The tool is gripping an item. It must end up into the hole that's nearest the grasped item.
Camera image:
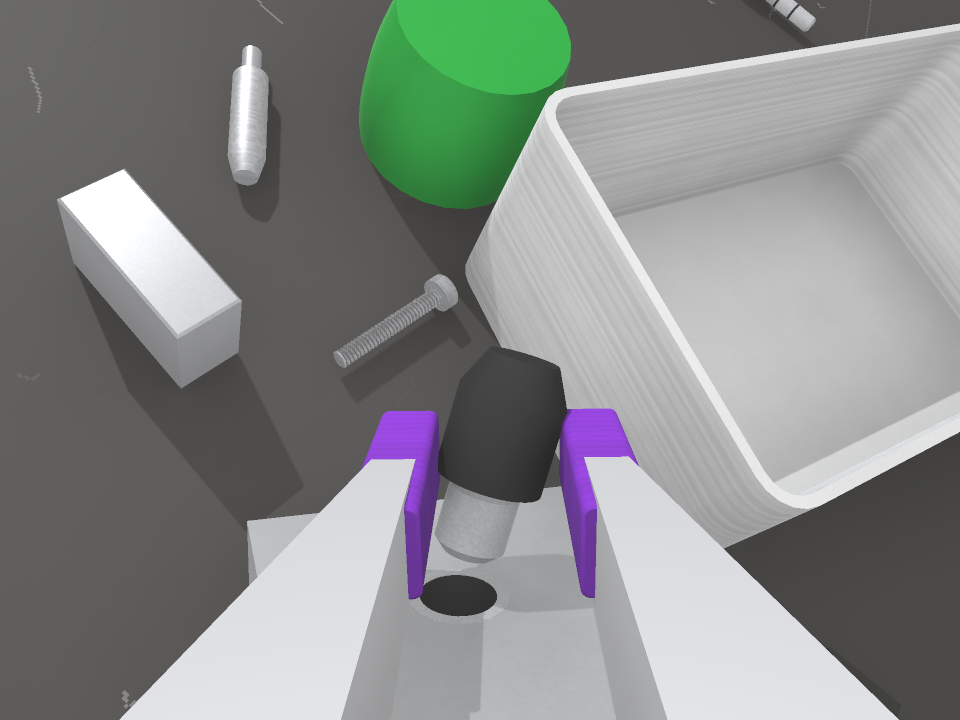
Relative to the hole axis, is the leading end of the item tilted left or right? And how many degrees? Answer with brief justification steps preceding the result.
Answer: Leading end at (466, 551)
30 mm back along its center line: (513, 395)
If it were straight, that would be at (473, 393)
The difference has a component of 41.1 px right
At about 5.74 px/mm, that's 41.1 / 5.74 = 7.2 mm
Its back end leans asin(7.2 / 30) = 14° that way, so its leading end points left
Answer: left, 14 degrees
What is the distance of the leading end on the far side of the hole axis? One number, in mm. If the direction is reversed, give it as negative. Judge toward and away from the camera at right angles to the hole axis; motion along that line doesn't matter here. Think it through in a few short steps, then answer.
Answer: Leading end at (466, 551), hole at (458, 594)
Gap along the axis ≈ 6.7 mm
Pushed straight in, it lands at (465, 584)
Its miss has a component of 10.1 px farther from the camera
Scale that way ≈ 2.9 px/mm
Offset = 10.1 / 2.9 = 3.5 mm
Answer: 3.5
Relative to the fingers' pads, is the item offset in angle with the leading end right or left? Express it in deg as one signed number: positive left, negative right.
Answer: 17
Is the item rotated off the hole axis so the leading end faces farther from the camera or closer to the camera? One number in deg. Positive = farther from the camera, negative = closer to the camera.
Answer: -6
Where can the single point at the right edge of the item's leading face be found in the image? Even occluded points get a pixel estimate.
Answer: (490, 558)
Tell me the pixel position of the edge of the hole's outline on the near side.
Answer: (457, 616)
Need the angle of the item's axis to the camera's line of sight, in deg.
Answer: 69 degrees
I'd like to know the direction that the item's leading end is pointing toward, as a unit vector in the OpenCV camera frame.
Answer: [-0.28, 0.95, 0.14]
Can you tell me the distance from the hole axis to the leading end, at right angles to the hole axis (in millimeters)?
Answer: 3.7 mm
